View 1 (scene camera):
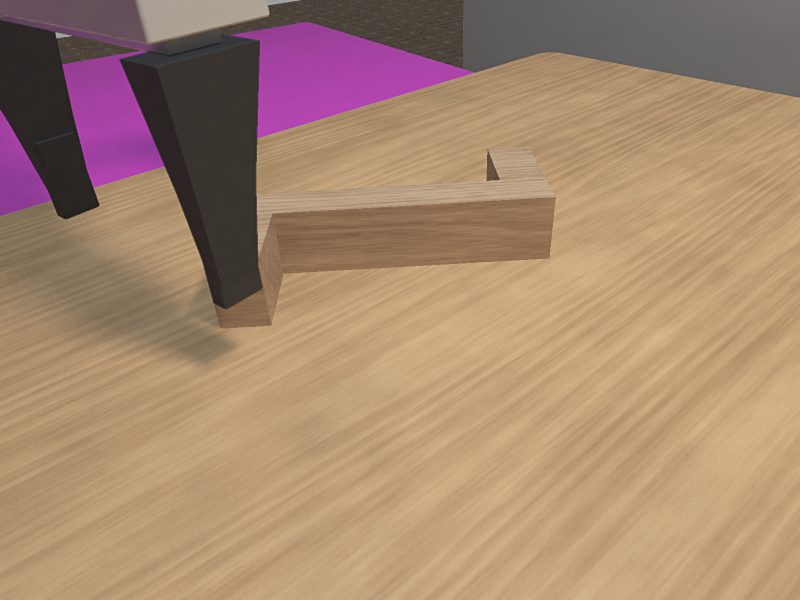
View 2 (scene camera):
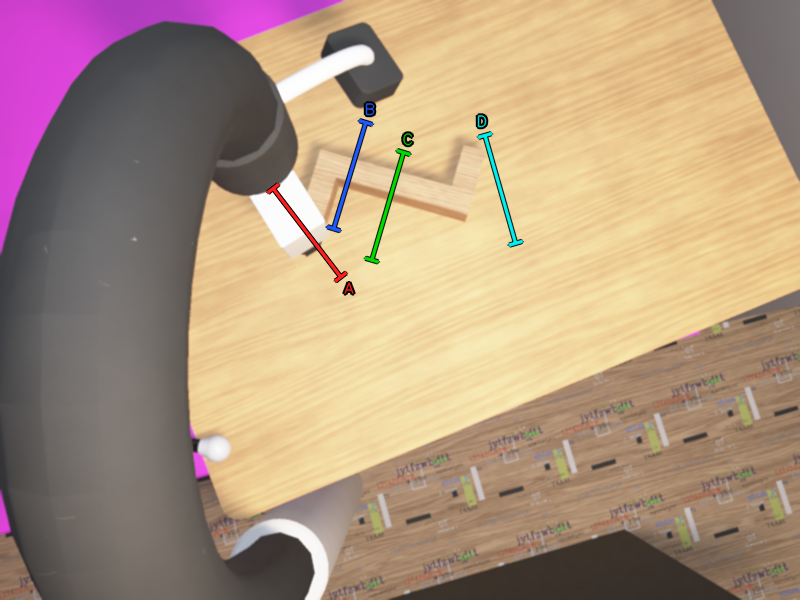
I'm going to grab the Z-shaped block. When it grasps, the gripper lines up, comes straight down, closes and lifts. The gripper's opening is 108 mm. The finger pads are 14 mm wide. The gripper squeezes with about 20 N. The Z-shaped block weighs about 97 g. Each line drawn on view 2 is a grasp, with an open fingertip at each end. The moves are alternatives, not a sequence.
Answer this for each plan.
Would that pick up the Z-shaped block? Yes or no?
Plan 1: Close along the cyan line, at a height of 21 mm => No
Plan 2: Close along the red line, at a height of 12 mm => No
